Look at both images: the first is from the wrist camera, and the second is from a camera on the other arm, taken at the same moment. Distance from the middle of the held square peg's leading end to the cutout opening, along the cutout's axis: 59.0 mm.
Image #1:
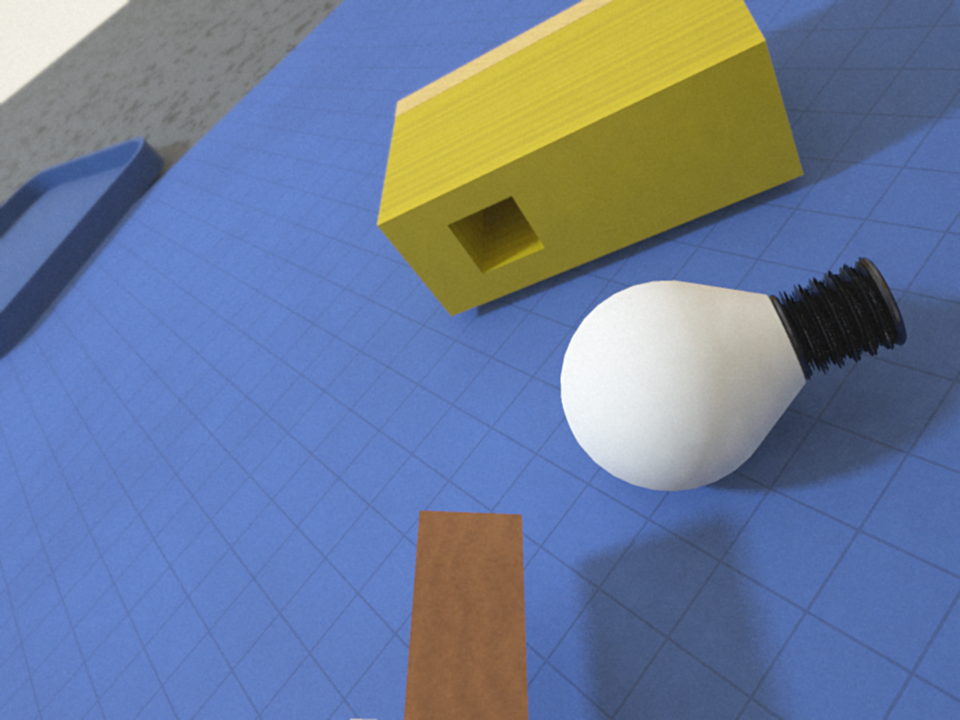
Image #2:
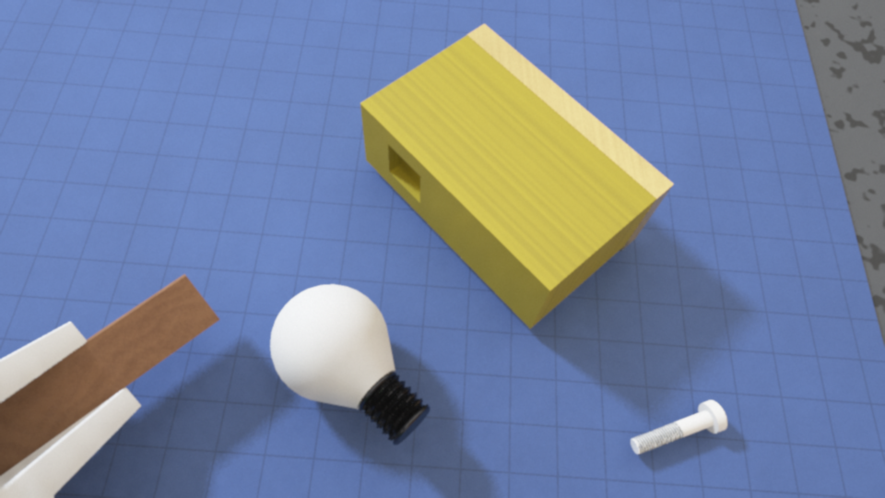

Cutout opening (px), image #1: [496, 236]
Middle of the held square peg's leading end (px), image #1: [468, 537]
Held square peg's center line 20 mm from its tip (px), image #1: [464, 700]
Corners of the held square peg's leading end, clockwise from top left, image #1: [419, 510], [522, 514], [512, 563], [419, 559]
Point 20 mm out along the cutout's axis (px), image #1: [497, 313]
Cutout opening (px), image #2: [404, 174]
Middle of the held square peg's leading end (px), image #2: [201, 296]
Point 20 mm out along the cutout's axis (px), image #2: [344, 216]
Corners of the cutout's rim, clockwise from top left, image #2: [388, 144], [420, 176], [419, 202], [389, 171]
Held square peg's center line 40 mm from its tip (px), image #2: [41, 406]
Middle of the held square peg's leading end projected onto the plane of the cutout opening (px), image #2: [393, 163]
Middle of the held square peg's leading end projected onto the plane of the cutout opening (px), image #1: [475, 247]
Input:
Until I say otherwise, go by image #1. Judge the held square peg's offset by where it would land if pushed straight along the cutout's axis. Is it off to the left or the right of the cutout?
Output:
left
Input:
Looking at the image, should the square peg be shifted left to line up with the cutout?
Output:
No
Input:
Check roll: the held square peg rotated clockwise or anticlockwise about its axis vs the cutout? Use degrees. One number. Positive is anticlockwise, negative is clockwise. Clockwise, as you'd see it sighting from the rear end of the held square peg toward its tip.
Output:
-33
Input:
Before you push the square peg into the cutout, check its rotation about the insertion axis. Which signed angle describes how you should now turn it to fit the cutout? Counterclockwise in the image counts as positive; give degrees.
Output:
+33°
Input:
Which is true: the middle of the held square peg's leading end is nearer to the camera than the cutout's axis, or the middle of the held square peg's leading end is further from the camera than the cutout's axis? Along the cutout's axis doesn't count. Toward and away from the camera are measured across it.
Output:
Further
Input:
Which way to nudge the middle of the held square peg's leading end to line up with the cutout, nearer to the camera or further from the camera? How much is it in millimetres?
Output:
Nearer, 2.5 mm
